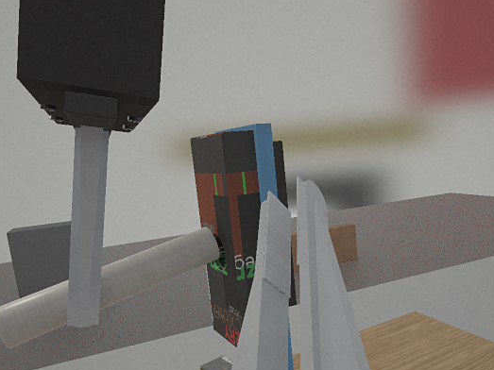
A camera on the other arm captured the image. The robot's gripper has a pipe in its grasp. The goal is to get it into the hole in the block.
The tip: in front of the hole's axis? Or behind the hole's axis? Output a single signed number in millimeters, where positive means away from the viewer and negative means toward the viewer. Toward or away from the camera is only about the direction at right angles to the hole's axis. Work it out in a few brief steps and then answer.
Tip at (211,242), hole at (217,253)
Gap along the axis ≈ 2.0 mm
Pushed straight in, it lands at (215,242)
Its miss has a component of 0.9 px toward the viewer
Scale that way ≈ 0.77 px/mm
Offset = 0.9 / 0.77 = 1.2 mm
Final answer: -1.2
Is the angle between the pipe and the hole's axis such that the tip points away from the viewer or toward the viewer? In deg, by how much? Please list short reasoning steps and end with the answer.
If it were straight, the pipe would be seen about 69° from end-on
It's seen about 74° from end-on
Its back end leans 74 - 69 = 5° away from the viewer, so its tip points toward the viewer
Final answer: Toward, 5°
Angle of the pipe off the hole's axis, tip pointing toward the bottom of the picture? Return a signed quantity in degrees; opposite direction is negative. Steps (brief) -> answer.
Tip at (211,242)
50 mm back along its center line: (103,286)
If it were straight, that would be at (98,266)
The difference has a component of 21.4 px toward the bottom of the picture
At about 2.4 px/mm, that's 21.4 / 2.4 = 8.9 mm
Its back end leans asin(8.9 / 50) = 10° that way, so its tip points toward the top of the picture
Final answer: -10
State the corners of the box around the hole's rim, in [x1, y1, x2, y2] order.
[209, 235, 224, 270]
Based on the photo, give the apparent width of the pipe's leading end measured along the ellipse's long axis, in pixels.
34 px
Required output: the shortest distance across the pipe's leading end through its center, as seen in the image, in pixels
9 px
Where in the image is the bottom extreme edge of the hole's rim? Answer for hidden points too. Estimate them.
(220,270)
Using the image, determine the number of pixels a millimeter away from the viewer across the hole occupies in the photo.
0.8
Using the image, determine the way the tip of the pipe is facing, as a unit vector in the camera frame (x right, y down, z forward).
[0.82, -0.34, 0.46]
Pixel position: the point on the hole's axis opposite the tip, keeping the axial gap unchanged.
(213,254)
